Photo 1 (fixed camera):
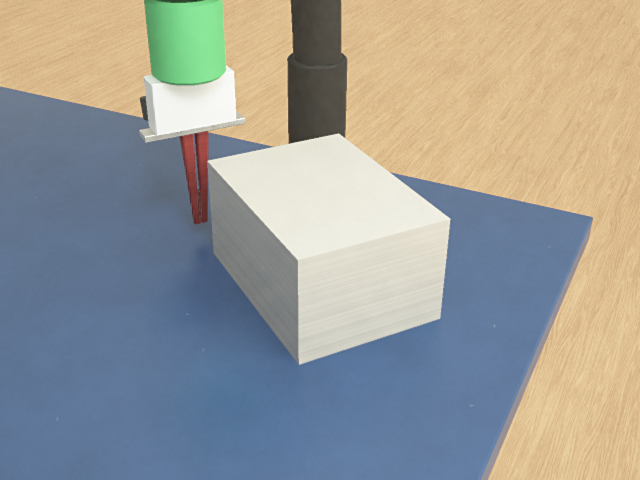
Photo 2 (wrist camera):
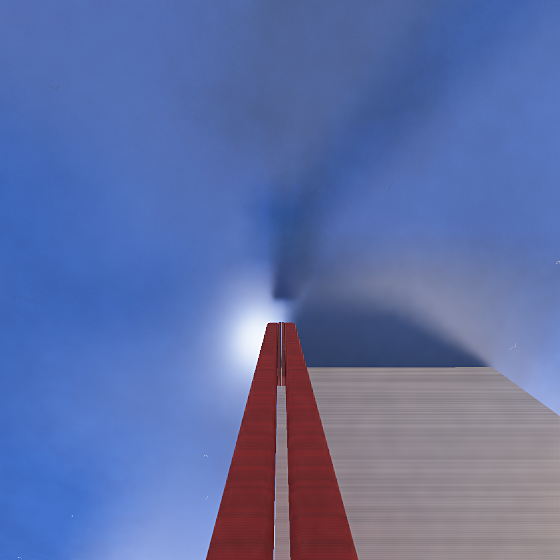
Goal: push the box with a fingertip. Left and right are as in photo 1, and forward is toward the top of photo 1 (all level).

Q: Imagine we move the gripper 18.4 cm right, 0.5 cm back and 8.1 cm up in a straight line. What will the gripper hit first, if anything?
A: The box
